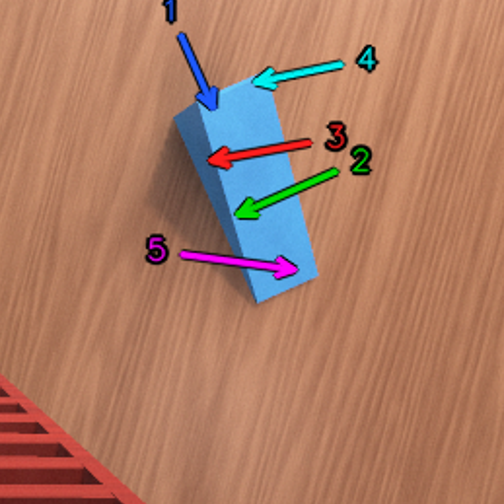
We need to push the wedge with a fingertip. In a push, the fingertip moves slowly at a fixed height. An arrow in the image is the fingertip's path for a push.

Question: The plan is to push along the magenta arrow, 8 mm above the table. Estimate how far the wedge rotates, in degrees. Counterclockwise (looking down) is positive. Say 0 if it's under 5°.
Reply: 22
